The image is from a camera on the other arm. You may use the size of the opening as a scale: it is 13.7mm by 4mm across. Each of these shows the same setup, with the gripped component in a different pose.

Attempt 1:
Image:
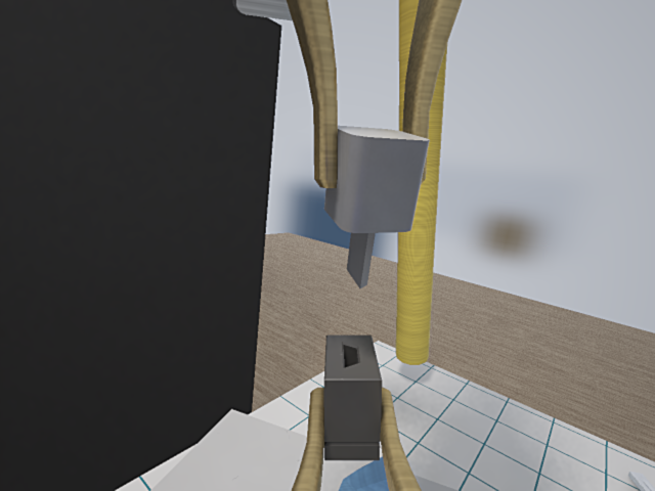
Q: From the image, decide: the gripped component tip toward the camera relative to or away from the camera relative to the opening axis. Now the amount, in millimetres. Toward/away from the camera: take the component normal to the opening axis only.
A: Away, 0.2 mm
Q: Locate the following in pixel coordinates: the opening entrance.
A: (350, 354)
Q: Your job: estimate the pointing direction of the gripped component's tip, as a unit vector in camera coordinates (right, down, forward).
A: [-0.09, 0.90, 0.42]

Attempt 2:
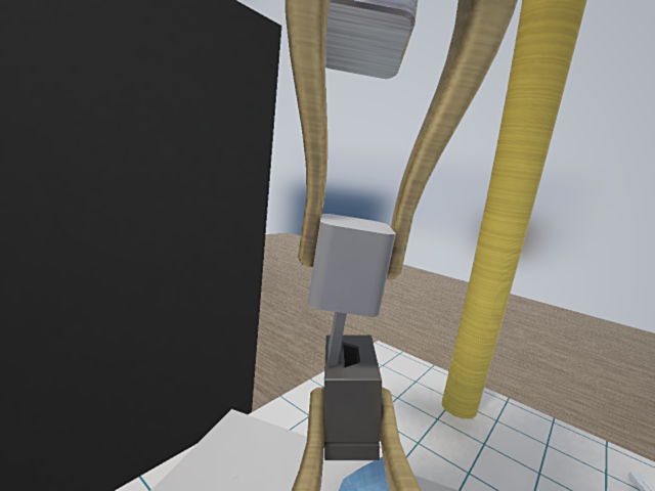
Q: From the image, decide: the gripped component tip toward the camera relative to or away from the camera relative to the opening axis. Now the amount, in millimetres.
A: Toward, 2.7 mm
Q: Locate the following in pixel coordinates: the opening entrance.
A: (350, 354)
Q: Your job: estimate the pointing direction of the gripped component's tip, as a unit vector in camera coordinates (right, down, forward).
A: [-0.16, 0.96, 0.23]

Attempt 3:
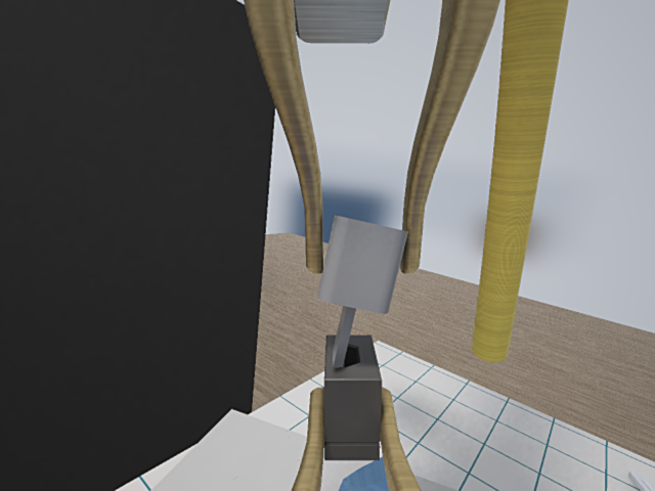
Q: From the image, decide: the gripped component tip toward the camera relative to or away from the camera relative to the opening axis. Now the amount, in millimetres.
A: Toward, 5.3 mm
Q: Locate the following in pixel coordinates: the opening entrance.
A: (350, 354)
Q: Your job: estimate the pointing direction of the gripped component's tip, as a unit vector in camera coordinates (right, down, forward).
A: [-0.22, 0.97, 0.09]
